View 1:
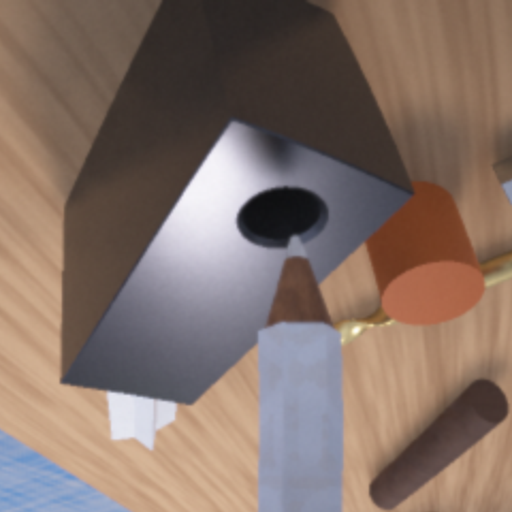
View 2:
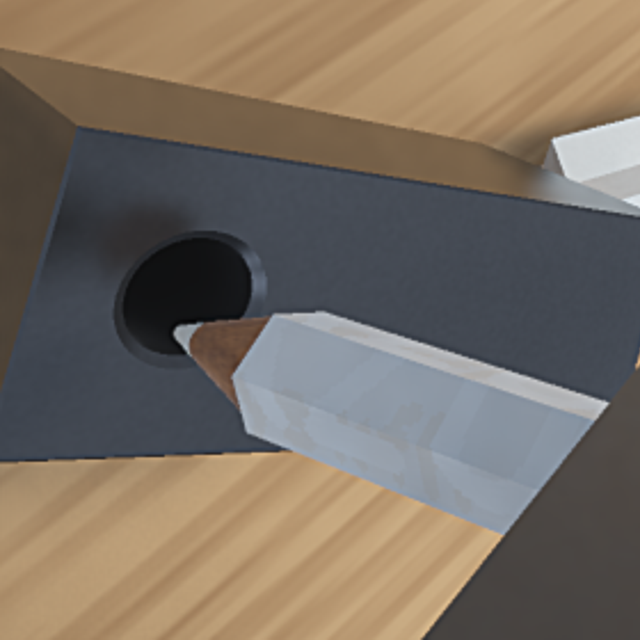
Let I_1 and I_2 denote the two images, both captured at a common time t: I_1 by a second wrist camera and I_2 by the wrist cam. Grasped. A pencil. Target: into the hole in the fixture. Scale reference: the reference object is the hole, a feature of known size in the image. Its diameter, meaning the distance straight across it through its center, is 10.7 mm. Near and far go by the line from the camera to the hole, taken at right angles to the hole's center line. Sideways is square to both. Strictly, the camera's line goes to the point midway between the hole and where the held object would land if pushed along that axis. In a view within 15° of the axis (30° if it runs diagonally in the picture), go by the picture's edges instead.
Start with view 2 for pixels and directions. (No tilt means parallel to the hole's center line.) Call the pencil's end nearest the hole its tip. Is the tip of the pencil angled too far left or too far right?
Too far left

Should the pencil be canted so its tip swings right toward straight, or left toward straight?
Right

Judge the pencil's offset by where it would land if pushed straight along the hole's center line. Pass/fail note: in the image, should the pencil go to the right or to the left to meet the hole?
To the right

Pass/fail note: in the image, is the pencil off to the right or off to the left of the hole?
Off to the left
